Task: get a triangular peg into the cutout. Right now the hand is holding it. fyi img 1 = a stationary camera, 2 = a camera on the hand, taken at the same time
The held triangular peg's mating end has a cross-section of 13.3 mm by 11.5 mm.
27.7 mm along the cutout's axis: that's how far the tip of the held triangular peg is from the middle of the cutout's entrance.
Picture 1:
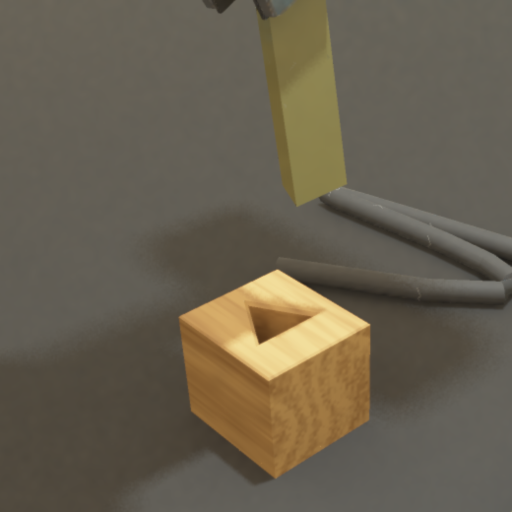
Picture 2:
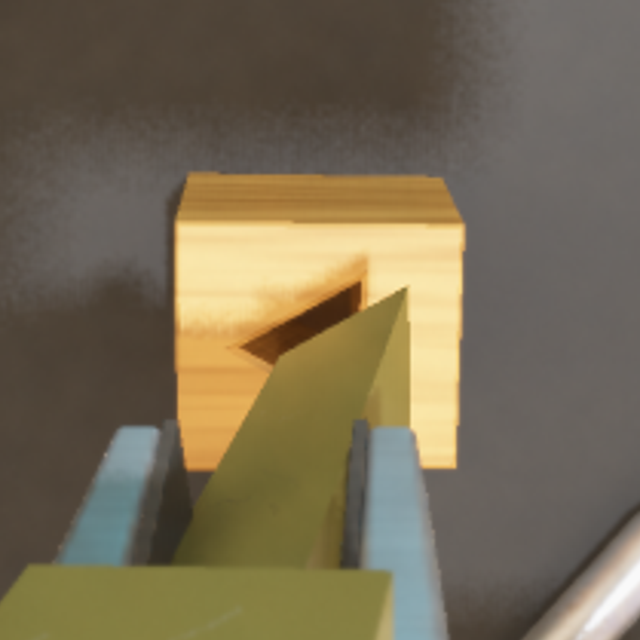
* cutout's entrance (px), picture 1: [273, 319]
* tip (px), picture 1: [308, 191]
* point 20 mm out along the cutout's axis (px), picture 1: [268, 234]
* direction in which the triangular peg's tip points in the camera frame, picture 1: [0.12, 0.87, 0.49]
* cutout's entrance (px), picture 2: [319, 349]
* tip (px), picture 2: [366, 356]
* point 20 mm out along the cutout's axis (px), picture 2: [324, 411]
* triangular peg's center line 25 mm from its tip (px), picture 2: [328, 453]
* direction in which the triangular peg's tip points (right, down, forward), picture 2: [0.04, -0.24, 0.97]
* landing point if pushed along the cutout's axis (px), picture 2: [353, 277]
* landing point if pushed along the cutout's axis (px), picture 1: [312, 311]
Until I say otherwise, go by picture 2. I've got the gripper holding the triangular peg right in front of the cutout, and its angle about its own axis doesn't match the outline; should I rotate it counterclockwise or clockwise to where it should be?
Rotate it 2° clockwise.
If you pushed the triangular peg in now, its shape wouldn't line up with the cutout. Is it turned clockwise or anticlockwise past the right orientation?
It's turned anticlockwise past it.
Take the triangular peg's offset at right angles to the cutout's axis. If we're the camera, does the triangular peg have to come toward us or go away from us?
away from us
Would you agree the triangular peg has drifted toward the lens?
Yes
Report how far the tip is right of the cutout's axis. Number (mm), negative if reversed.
+4.4
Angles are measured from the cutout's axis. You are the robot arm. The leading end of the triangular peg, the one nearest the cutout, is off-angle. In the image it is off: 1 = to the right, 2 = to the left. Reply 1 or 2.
1
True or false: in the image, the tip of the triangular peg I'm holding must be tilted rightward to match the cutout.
False
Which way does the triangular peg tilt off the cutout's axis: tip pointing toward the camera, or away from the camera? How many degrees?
2° away
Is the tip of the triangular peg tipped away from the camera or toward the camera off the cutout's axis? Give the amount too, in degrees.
2° away
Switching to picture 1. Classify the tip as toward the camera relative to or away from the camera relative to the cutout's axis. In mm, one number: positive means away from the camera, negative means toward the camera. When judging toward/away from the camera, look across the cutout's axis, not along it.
+2.2
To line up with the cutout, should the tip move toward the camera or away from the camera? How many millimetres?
2.2 mm toward
